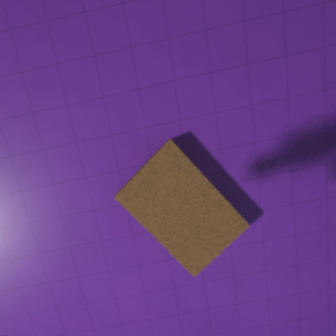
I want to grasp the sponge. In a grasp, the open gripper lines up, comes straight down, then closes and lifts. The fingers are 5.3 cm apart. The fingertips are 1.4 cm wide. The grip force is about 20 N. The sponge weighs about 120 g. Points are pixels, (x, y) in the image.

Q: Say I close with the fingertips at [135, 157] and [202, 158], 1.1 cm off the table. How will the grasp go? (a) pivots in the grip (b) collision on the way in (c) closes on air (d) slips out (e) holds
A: d
